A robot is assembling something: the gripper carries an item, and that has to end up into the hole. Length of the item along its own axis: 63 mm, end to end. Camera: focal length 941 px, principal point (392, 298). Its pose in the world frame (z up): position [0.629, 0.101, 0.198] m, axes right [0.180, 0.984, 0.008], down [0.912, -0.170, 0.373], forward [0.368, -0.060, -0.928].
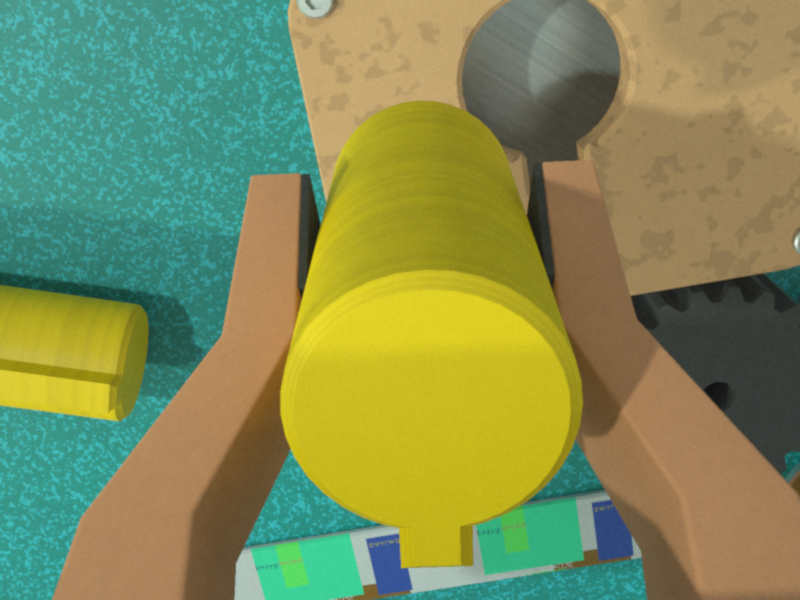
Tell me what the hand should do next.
Swing the item's back end 3° up in the image, pivoting on its leading end. Turn it 7° counterclockwise, as seen from its back end. Shift the item 22.6 mm right and 10.1 mm up in the image. Then slide it straight in.
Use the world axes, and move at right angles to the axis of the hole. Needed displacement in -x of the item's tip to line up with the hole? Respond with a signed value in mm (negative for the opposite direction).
+5.9
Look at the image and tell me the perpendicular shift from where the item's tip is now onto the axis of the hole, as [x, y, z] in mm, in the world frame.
[-5.9, 24.0, 0.0]
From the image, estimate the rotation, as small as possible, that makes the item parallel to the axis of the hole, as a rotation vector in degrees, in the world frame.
[-2, -2, 0]
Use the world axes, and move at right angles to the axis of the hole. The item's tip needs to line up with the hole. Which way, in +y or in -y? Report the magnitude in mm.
+y, 24.0 mm
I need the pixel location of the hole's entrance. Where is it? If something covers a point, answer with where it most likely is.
(546, 79)
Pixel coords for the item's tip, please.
(421, 186)
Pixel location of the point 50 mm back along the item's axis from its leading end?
(428, 346)
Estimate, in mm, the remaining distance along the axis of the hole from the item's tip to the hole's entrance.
Unclear from nearly end-on: roughly 19 to 37 mm. A side view would help.
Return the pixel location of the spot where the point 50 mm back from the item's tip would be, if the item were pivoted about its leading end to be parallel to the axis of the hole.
(441, 325)
